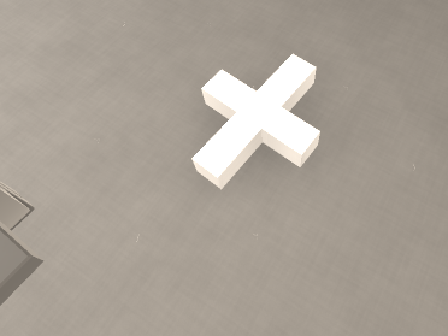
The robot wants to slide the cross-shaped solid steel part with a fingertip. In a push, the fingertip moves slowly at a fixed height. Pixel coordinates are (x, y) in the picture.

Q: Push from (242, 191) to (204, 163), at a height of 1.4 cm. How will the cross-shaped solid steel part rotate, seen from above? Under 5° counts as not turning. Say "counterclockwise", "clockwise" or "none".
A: clockwise
